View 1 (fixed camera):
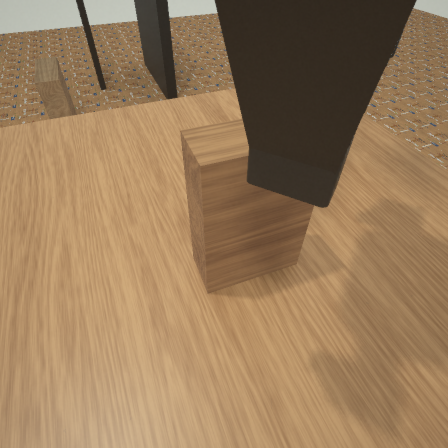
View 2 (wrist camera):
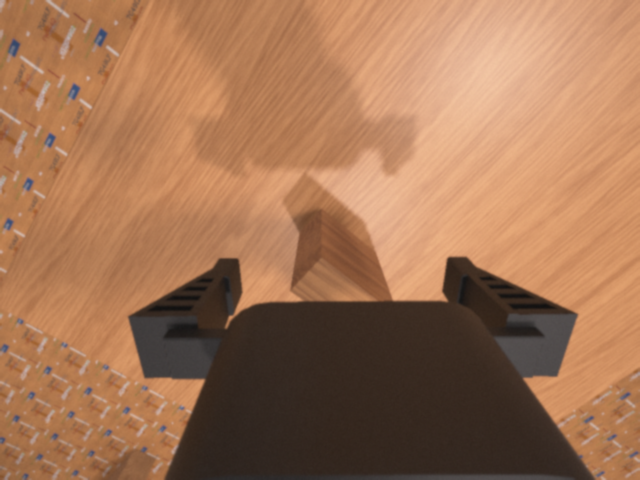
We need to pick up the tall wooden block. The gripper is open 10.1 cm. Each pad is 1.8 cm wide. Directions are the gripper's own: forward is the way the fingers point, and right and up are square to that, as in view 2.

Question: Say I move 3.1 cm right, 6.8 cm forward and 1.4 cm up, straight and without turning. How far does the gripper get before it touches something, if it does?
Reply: All the way

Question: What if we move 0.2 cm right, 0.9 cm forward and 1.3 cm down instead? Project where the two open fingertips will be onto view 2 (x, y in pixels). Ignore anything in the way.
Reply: [251, 289] and [439, 288]

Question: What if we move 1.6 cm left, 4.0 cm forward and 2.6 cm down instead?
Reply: [233, 282] and [392, 281]
